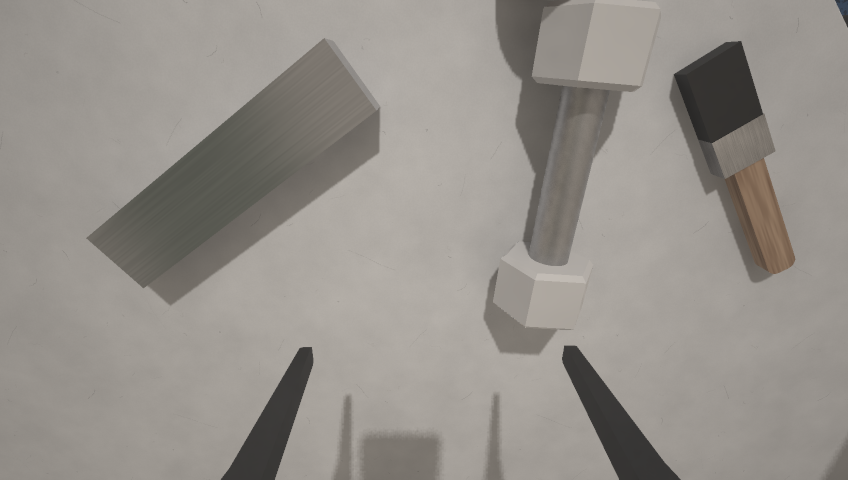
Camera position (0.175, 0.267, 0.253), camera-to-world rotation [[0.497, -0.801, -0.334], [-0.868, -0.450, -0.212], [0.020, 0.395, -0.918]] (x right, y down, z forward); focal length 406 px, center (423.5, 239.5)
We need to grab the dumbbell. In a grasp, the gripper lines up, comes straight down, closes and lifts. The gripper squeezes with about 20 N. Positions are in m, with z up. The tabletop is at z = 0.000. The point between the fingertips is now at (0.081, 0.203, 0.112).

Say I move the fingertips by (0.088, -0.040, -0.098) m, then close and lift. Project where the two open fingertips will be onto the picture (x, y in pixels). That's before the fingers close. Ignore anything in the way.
(472, 170) and (650, 170)

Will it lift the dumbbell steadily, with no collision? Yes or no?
Yes

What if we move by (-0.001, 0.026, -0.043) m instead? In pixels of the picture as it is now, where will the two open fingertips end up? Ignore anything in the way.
(284, 281) and (494, 280)

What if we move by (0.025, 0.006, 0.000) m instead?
(324, 305) and (588, 304)

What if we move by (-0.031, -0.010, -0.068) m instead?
(333, 323) and (509, 322)

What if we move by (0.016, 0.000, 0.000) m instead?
(328, 327) and (585, 325)

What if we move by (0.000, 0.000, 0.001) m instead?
(312, 355) and (563, 353)

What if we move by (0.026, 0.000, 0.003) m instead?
(337, 312) and (605, 311)

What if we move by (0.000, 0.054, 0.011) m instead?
(173, 317) and (460, 316)
